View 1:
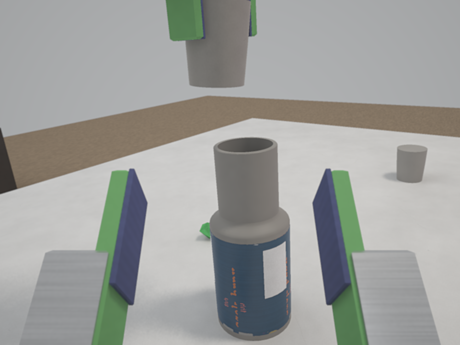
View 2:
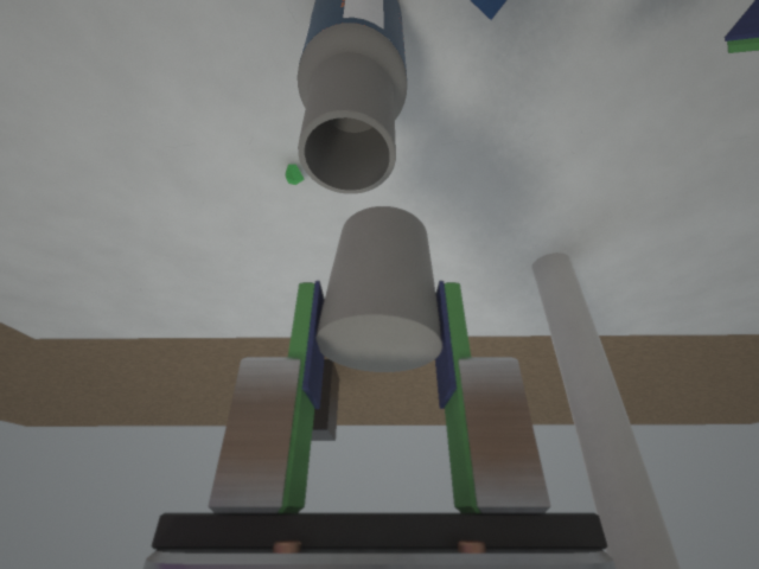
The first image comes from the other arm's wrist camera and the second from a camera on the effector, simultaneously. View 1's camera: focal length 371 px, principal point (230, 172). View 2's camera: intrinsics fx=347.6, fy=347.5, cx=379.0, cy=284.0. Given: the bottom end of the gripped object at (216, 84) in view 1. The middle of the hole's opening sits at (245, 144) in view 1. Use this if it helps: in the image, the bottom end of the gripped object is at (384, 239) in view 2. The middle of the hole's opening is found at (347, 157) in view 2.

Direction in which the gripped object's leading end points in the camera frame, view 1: [-0.01, 0.94, 0.33]
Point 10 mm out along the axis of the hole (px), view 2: (346, 175)
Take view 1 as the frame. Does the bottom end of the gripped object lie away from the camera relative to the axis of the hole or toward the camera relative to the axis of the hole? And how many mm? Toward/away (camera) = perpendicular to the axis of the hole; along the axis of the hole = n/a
Toward, 6 mm
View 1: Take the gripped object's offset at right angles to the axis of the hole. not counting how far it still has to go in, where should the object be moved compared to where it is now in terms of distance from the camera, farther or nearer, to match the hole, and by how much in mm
farther, 6 mm
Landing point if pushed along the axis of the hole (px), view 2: (383, 170)
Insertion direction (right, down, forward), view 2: [0.00, -0.84, 0.54]
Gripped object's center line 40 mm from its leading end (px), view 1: (216, 3)
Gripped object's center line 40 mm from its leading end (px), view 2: (378, 344)
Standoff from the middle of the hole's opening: 36 mm
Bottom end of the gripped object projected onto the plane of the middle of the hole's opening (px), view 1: (221, 149)
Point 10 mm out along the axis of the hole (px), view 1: (244, 127)
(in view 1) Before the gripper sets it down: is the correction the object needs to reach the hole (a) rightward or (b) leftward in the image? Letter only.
a
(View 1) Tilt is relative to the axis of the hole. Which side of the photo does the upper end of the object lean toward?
The right.
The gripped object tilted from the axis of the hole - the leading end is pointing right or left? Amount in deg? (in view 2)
Right, 3°
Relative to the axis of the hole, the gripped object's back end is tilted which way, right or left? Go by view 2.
Left
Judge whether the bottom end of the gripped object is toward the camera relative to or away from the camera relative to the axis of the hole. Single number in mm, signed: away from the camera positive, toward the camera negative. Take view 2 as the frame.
+5
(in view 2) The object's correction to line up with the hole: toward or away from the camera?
Toward
